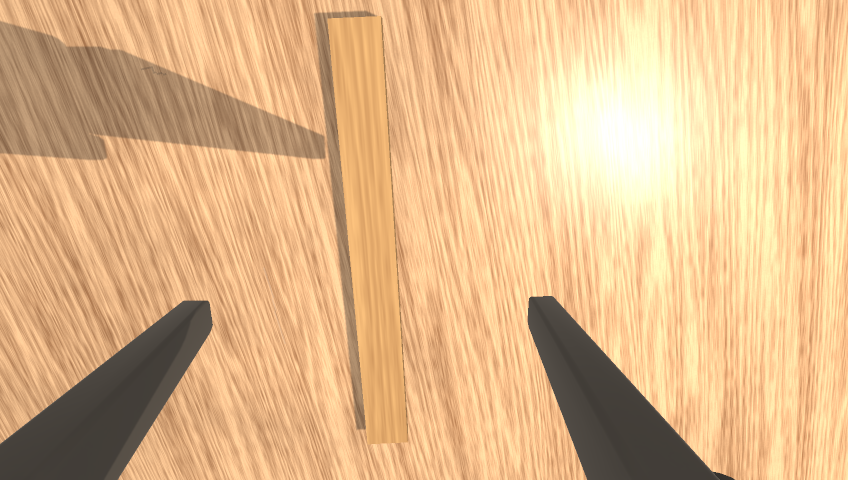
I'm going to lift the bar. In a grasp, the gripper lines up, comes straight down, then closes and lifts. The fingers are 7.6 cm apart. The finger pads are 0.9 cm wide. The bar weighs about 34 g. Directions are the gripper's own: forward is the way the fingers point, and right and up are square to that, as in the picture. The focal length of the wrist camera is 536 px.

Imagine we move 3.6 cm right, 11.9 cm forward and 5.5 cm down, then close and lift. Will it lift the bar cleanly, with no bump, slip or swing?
No.

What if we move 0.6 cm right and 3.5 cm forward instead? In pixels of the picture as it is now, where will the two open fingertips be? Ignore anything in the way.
(272, 259) and (525, 257)

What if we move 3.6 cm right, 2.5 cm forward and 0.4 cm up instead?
(367, 258) and (635, 255)

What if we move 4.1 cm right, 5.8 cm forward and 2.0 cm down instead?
(391, 287) and (603, 285)

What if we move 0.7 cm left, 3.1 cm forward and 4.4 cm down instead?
(242, 391) and (479, 388)
